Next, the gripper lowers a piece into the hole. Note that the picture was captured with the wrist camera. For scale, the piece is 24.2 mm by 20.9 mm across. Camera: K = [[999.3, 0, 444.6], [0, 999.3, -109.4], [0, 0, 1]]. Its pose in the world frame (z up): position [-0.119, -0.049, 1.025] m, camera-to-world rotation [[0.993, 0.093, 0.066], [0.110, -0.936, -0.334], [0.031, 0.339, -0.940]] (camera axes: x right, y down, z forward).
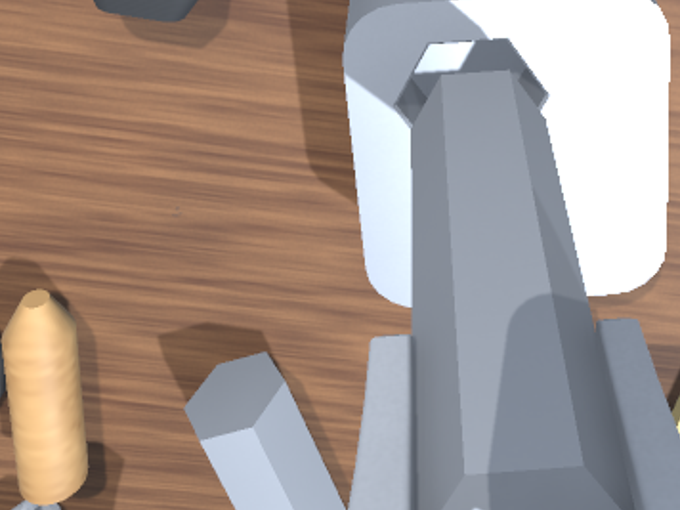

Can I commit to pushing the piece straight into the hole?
Yes. It's lined up and straight, so guide it straight in.
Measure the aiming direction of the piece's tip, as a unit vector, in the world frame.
[0.00, 0.00, -1.00]
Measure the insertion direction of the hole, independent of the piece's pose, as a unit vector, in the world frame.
[0.00, 0.00, -1.00]
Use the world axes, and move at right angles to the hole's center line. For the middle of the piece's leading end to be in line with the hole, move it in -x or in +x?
-x
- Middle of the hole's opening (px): (471, 101)
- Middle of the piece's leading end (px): (478, 123)
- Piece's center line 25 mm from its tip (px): (489, 213)
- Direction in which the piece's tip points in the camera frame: [-0.03, -0.34, 0.94]
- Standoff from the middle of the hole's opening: 8.1 mm
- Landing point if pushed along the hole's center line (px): (475, 99)
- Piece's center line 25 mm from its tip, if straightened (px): (488, 213)
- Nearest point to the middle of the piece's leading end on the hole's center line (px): (474, 125)
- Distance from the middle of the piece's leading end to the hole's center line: 0.9 mm
